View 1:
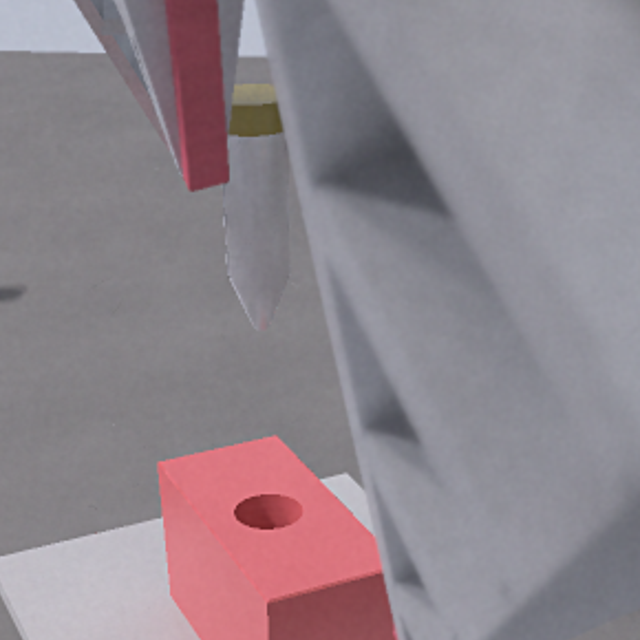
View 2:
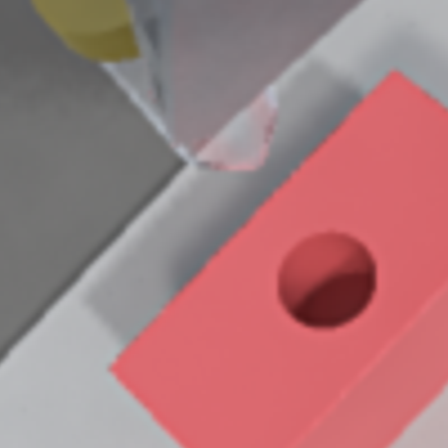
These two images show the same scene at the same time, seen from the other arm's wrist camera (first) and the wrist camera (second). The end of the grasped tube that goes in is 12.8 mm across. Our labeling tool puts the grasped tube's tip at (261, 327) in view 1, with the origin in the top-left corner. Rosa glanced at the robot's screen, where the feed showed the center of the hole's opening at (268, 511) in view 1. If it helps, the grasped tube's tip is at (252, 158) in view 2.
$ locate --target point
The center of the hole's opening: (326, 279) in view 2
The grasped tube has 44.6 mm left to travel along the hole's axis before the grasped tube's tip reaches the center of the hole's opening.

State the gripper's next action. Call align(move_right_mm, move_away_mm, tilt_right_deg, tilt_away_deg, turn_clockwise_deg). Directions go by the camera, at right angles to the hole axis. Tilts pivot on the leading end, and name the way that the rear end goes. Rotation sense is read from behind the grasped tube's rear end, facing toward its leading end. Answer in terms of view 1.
align(0.0, 1.5, 0, 0, 0)
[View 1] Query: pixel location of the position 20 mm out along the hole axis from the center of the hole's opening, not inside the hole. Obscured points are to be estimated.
(265, 432)
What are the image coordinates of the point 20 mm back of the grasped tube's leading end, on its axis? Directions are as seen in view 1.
(257, 229)
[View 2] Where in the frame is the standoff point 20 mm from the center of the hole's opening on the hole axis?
(293, 234)
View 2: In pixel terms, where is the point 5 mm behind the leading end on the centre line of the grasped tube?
(239, 140)
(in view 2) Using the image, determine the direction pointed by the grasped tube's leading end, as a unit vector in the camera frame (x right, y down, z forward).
[0.37, 0.28, 0.89]
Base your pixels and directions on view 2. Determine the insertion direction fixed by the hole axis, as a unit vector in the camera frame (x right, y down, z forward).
[0.37, 0.28, 0.89]
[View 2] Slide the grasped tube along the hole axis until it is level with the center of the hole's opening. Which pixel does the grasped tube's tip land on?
(335, 275)
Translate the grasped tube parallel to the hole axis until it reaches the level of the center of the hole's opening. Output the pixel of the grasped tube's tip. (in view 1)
(268, 514)
